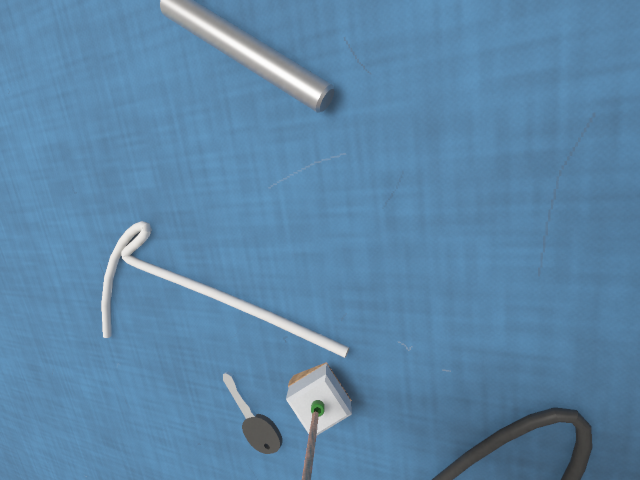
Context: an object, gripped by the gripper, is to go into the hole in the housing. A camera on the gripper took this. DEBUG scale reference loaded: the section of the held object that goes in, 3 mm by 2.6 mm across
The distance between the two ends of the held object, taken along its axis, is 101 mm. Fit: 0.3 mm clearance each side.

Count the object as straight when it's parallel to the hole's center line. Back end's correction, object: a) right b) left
a

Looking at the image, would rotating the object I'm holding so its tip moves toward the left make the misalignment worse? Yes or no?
No

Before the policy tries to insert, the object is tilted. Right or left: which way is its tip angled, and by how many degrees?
Right, 1.9 degrees

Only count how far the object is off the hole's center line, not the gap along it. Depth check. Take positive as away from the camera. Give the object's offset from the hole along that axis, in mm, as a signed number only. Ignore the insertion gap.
-2.2

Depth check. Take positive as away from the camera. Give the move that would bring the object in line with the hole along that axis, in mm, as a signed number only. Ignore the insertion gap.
+2.2

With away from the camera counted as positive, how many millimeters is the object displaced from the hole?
-2.2 mm

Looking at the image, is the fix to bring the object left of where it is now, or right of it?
The fix is to bring it right.

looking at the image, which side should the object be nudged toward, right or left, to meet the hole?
right

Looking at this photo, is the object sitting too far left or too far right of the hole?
It's sitting too far left.
